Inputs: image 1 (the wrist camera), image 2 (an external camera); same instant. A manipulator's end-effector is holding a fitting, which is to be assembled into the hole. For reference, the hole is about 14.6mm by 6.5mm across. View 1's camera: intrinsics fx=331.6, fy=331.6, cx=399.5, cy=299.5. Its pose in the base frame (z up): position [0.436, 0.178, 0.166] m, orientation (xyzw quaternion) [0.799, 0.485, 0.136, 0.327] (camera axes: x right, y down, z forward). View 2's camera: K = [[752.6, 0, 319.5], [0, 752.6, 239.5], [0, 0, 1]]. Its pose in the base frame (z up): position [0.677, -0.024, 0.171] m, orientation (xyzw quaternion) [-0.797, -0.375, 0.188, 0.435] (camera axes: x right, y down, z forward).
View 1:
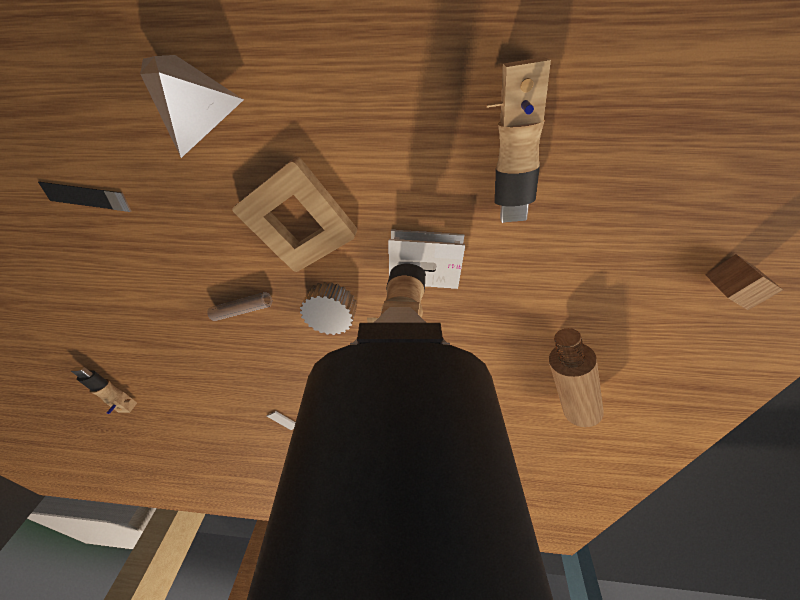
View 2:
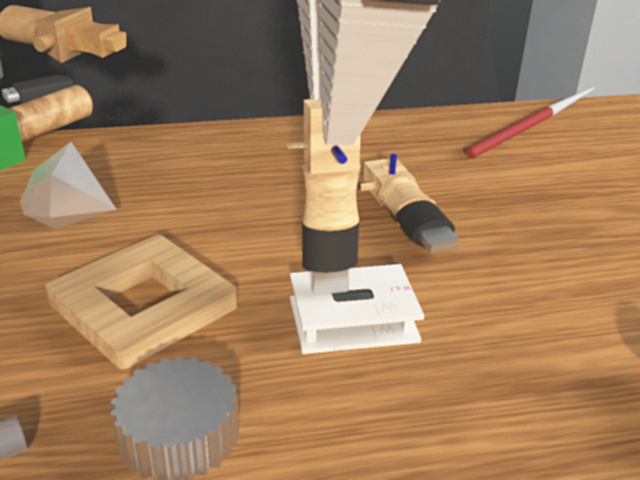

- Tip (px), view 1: (409,265)
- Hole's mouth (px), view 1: (423,266)
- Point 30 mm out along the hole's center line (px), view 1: (420,301)
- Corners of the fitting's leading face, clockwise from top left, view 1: (398,261), (420,261), (419,269), (398,268)
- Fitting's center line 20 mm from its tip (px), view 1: (406,283)
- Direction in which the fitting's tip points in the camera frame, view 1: [0.10, -0.55, 0.83]
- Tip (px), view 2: (329,290)
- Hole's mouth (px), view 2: (353,295)
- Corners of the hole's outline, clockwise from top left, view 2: (330,291), (371,287), (375,299), (334,302)
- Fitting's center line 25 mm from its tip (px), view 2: (330,223)
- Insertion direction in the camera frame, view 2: [-0.03, 0.83, 0.55]
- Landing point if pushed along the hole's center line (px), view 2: (329,294)
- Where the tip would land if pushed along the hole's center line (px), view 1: (409,263)

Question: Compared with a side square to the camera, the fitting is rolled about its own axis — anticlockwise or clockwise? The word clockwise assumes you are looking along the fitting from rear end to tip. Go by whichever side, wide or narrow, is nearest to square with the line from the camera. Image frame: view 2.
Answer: Anticlockwise

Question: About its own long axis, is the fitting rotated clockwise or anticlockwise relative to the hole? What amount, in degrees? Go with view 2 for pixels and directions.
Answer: Anticlockwise, 3°

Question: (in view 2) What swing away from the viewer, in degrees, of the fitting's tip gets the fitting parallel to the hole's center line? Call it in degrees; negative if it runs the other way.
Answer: 8

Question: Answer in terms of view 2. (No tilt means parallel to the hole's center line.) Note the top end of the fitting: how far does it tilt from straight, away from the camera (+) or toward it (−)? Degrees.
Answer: 8°

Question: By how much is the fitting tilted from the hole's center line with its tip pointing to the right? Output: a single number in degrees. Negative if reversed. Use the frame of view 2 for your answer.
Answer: 2

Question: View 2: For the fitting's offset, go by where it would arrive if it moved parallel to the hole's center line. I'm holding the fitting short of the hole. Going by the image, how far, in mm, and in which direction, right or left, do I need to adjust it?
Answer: 8.1 mm, right

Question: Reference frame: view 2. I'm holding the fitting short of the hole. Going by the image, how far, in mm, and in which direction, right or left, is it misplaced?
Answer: 8.1 mm, left
